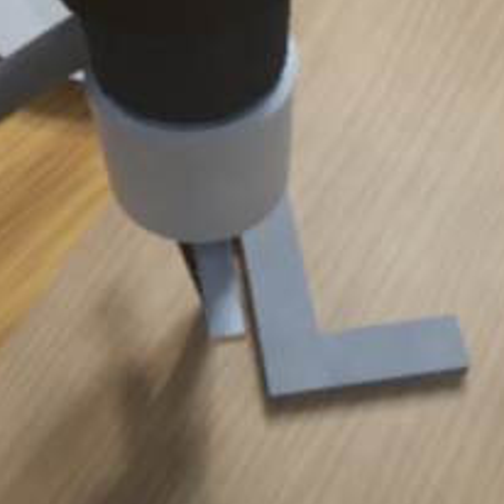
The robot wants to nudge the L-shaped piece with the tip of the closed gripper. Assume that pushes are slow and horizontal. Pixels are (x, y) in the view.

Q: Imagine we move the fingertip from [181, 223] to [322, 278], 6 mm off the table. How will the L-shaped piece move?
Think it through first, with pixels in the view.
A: In the view, it goes mostly right.
The center of mass is at [321, 314].
The push's line passes above the center of mass.
Pushing right, above the center of mass, turns it clockwise.
Answer: It slides, and turns clockwise by about 20° (seen from above).
